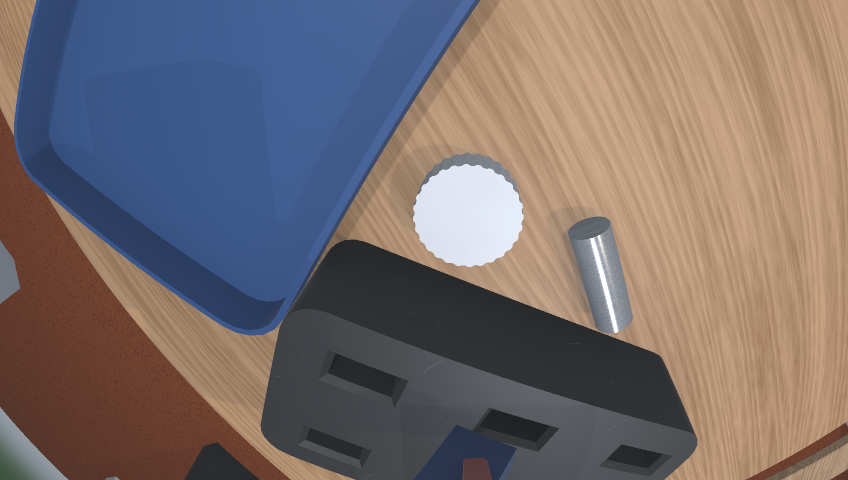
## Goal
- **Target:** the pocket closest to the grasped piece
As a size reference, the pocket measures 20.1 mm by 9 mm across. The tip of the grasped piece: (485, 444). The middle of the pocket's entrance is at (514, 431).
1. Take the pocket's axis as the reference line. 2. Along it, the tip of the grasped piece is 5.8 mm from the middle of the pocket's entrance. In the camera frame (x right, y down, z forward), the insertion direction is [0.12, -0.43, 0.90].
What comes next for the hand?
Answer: Swing the grasped piece's back end 24.0° to the right and 5.0° further from the camera, pivoting on its tip. Roll it 20.8° clockwise, as seen from its back end. Shift the grasped piece 8.9 mm to the right and 1.3 mm further from the camera. Then guide it straight in.
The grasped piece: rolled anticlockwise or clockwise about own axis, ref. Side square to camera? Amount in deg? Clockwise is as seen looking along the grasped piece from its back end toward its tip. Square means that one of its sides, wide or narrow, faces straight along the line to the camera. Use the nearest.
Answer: Anticlockwise, 15.1°
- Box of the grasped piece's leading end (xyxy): [457, 425, 515, 462]
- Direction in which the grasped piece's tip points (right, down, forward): [0.51, -0.34, 0.79]
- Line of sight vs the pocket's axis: 50.3°
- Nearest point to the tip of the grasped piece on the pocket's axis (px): (515, 445)
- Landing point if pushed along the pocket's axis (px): (485, 429)
